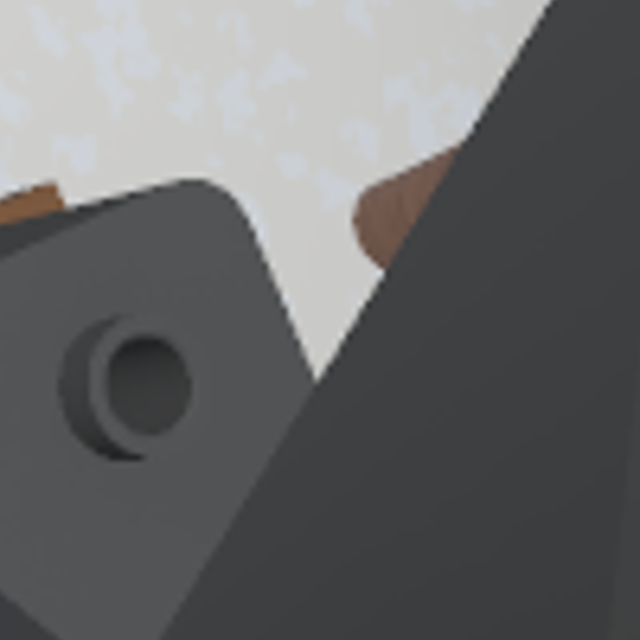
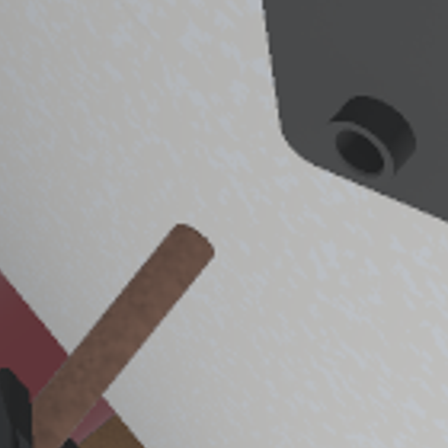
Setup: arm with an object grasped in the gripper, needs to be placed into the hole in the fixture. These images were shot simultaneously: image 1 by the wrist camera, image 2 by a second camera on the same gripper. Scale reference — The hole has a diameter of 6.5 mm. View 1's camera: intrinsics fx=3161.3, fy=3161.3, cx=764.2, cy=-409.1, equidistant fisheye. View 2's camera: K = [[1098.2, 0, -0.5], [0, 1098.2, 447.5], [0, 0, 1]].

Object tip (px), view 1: [391, 229]
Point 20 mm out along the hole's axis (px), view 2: [249, 277]
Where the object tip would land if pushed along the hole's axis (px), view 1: [258, 256]
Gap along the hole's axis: 16 mm
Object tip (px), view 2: [196, 238]
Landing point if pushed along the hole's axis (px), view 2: [278, 146]
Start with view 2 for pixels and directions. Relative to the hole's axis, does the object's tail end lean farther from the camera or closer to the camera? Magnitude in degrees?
Farther, 7°
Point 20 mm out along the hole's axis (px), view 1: [313, 361]
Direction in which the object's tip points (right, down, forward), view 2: [0.63, -0.78, 0.05]
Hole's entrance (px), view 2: [357, 153]
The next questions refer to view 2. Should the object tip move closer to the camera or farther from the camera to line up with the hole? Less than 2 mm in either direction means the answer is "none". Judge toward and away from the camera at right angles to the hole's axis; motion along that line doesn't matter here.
Closer
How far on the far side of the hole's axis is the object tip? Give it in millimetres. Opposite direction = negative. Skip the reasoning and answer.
10
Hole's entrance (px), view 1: [152, 385]
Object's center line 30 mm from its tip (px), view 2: [42, 429]
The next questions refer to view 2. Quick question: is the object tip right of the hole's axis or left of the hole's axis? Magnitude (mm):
Left, 8 mm
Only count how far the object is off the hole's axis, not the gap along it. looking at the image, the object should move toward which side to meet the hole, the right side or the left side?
the right side
